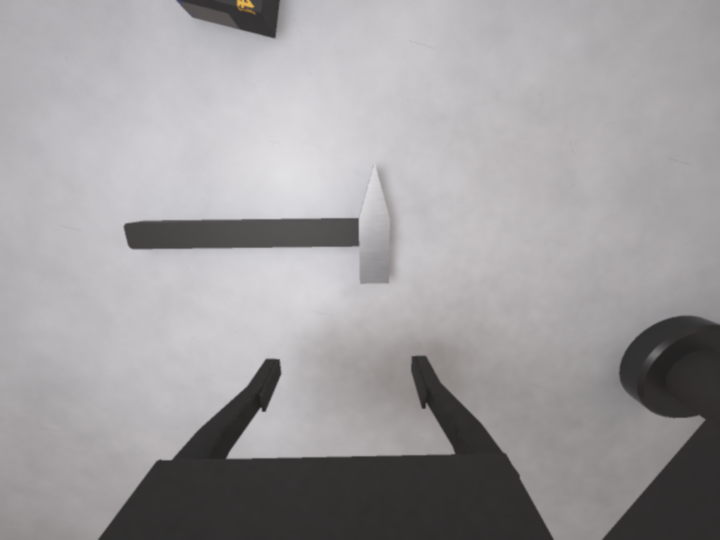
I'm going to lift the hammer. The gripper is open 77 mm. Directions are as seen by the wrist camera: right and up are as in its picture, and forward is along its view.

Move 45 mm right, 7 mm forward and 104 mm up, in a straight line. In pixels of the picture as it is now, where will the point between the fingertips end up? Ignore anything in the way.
(419, 192)

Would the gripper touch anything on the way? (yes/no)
no

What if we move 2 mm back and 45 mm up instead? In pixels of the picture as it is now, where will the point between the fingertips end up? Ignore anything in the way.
(345, 288)

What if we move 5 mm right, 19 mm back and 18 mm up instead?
(354, 342)

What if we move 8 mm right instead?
(359, 364)

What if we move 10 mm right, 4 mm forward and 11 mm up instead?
(362, 344)
